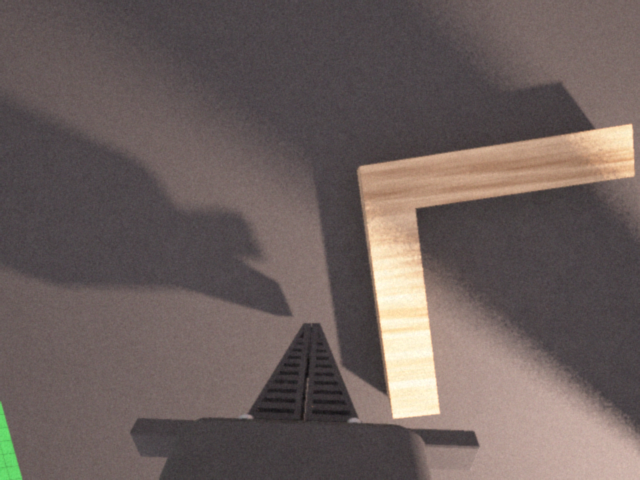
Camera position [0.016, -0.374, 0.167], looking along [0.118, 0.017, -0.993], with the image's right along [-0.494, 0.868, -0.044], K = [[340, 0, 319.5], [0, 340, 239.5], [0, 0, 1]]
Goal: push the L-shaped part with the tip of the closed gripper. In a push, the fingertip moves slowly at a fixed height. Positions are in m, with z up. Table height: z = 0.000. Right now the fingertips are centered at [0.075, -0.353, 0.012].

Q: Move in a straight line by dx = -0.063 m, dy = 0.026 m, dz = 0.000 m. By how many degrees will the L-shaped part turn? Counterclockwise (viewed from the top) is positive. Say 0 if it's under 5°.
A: 0

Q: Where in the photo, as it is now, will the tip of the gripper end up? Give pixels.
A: [430, 245]

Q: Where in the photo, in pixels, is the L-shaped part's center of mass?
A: [445, 238]

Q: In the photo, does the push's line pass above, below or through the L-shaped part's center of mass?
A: Through it
